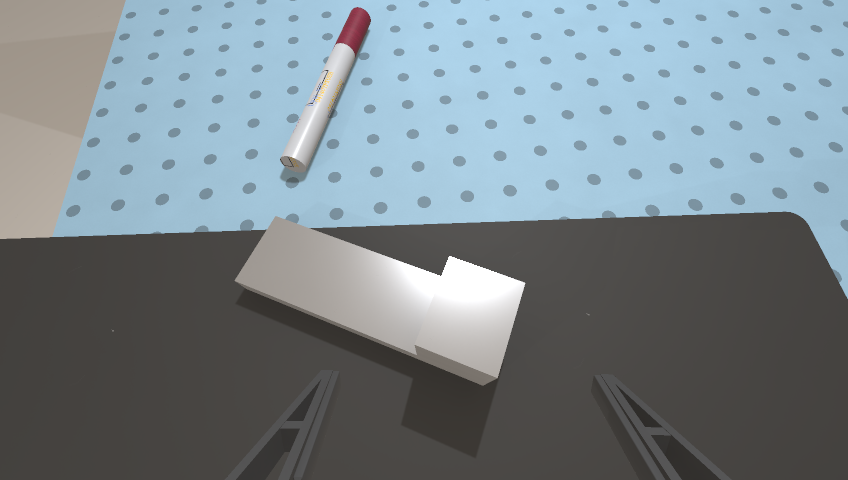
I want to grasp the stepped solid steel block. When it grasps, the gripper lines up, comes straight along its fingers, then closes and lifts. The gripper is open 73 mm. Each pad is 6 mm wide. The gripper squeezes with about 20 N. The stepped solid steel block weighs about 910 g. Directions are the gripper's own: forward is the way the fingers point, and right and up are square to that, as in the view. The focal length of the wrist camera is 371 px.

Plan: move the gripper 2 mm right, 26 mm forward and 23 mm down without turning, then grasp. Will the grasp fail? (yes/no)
yes

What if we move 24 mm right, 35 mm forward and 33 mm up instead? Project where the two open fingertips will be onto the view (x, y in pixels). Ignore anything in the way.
[424, 233] and [635, 234]

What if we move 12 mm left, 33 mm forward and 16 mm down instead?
[333, 352] and [520, 355]

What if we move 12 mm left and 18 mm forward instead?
[317, 342] and [534, 345]

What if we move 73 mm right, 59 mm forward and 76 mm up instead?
[560, 102] and [763, 102]

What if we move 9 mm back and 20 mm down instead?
[339, 456] and [592, 461]

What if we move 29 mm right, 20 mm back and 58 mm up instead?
[443, 206] and [840, 208]

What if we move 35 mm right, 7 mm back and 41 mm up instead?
[467, 259] and [782, 261]

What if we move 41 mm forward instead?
[364, 307] and [550, 309]
